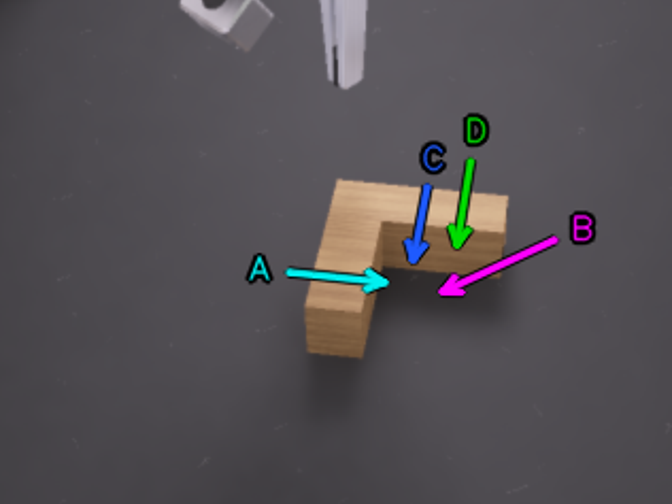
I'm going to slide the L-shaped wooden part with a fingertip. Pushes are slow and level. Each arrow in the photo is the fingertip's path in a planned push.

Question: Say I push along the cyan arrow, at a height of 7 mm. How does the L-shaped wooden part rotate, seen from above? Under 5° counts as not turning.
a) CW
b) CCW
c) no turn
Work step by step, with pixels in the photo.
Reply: The push goes from [289, 272] to [384, 282].
In the photo, it goes mostly right.
The center of mass is at [388, 252]. Projected to the push's height, it's at [388, 264].
The push's line passes below the center of mass.
Pushing right, below the center of mass, turns it counterclockwise.
Answer: b
